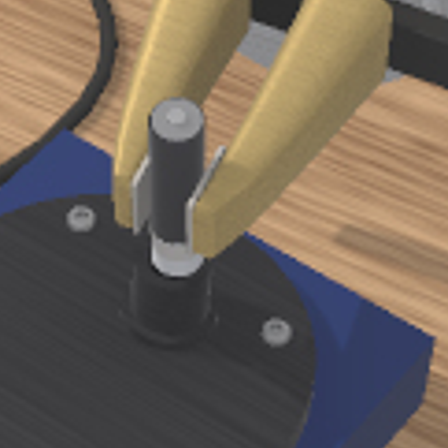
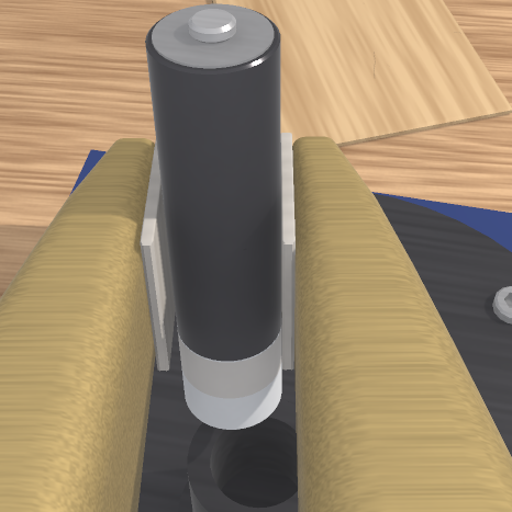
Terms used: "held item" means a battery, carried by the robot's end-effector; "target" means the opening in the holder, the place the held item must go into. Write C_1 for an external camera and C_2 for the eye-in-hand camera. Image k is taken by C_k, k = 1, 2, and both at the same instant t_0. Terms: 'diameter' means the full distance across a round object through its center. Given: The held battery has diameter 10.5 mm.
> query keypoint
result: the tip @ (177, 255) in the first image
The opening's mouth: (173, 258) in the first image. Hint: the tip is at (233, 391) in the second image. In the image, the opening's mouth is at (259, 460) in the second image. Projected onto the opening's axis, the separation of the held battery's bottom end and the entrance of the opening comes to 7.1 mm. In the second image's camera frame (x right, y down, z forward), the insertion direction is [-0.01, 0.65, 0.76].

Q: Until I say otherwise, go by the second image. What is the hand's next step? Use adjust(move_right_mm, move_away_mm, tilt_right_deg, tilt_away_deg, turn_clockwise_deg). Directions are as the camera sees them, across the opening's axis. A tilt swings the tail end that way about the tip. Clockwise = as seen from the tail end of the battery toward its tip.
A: adjust(2.6, -4.7, 0, -8, 0)

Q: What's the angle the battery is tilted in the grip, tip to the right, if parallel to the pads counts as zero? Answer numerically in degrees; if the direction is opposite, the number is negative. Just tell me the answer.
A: 0

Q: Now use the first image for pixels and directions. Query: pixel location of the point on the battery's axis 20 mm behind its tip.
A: (177, 196)

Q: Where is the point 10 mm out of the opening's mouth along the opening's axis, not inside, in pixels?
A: (175, 224)

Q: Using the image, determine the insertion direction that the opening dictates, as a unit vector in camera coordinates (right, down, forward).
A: [-0.02, 0.63, 0.77]

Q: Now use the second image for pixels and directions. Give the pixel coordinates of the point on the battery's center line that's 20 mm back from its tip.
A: (225, 258)

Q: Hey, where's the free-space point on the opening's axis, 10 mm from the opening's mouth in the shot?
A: (259, 416)

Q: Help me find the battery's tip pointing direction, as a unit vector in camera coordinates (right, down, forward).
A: [0.01, 0.75, 0.66]

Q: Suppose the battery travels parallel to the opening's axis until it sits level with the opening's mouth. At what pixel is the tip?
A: (235, 423)

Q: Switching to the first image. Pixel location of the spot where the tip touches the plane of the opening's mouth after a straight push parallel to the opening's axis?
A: (176, 278)

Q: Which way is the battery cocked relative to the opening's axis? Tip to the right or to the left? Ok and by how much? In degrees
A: 2 degrees right
